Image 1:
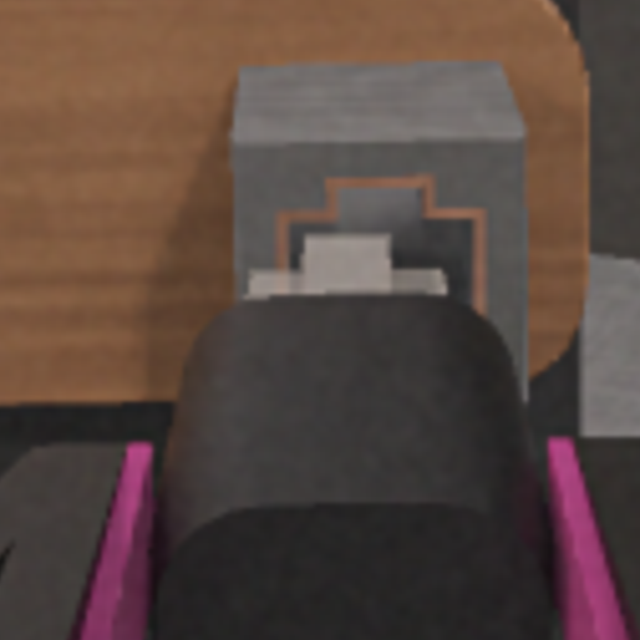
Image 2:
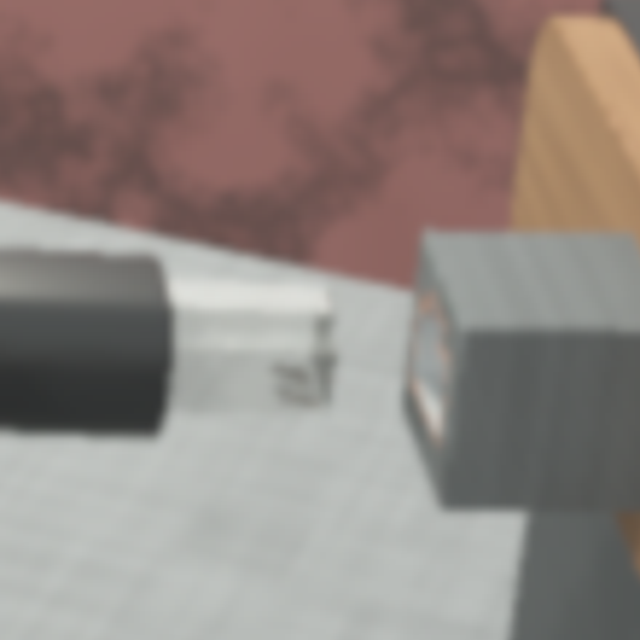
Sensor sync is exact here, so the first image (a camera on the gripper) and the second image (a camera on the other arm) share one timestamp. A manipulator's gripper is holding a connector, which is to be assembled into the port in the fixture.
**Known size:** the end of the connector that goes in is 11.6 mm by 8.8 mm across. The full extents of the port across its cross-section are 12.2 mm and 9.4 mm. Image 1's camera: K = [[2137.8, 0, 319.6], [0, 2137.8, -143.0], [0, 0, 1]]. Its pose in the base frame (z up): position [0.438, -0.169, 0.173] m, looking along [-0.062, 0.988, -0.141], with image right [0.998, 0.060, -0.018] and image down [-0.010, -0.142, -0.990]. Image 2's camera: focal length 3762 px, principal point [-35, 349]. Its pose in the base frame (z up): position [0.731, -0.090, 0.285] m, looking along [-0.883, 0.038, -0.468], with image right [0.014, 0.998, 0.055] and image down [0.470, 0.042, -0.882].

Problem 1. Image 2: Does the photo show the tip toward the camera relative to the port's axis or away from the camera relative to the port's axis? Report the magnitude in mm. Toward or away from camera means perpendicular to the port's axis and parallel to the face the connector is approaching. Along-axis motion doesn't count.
2.0 mm away
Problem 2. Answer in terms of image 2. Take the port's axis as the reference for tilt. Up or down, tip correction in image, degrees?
Up 2°
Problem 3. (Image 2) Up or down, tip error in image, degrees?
Down 2°
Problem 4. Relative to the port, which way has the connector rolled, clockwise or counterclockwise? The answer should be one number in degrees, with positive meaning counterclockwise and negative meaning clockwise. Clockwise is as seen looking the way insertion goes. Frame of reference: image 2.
0
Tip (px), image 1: [347, 322]
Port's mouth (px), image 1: [381, 273]
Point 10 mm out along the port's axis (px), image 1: [387, 328]
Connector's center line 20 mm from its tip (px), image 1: [349, 449]
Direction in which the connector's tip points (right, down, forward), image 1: [0.01, -0.11, 0.99]
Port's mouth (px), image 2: [429, 369]
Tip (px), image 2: [323, 354]
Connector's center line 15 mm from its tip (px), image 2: [159, 346]
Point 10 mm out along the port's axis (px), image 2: [320, 368]
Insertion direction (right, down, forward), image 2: [1.00, 0.01, 0.10]
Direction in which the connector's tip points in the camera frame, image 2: [0.99, 0.04, 0.10]
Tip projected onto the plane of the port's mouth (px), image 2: [424, 355]
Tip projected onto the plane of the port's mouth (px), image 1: [344, 271]
